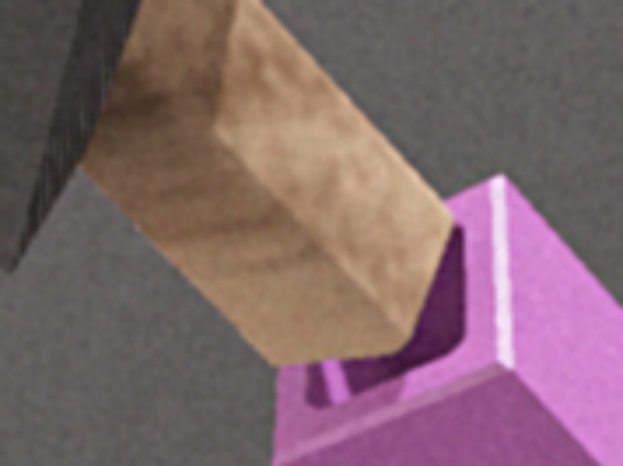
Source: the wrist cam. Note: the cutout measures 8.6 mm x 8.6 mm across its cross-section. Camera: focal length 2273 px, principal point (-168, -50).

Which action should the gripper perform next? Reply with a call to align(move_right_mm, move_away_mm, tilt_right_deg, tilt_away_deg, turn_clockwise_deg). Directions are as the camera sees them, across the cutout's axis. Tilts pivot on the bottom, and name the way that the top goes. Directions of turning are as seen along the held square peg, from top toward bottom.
align(0.0, 0.0, 0, 0, -21)
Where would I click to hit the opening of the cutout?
(385, 314)
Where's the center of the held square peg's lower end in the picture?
(360, 288)
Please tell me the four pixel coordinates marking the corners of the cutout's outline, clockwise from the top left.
(312, 285), (462, 216), (465, 346), (306, 414)
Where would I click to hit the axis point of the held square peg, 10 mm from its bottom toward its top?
(231, 151)
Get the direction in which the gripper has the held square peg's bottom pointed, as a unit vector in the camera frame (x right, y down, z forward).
[0.66, 0.67, 0.33]
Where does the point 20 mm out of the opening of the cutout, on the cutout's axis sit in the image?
(122, 35)
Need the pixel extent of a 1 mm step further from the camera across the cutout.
12.6
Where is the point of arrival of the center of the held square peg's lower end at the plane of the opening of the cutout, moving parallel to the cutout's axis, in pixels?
(385, 314)
